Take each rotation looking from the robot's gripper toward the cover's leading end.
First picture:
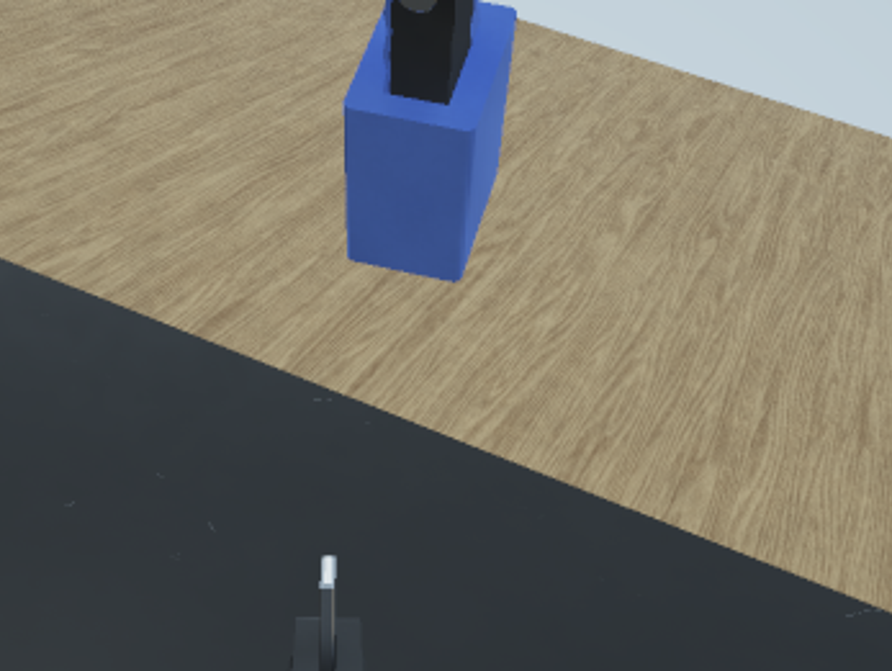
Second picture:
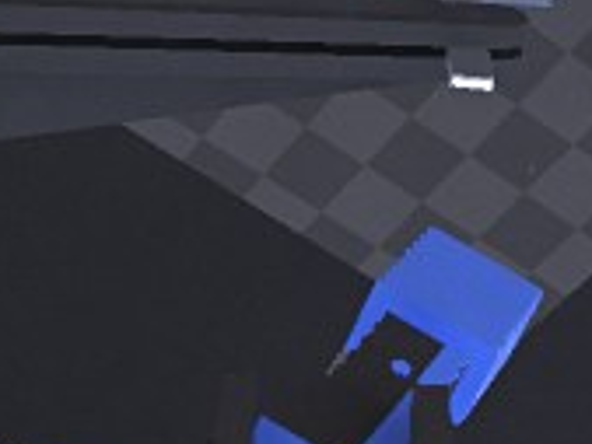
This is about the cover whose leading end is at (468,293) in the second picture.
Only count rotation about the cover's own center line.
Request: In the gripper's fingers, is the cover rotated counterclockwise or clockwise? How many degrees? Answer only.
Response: clockwise, 20°

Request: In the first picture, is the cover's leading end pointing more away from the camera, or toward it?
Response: away

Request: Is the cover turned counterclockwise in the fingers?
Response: no
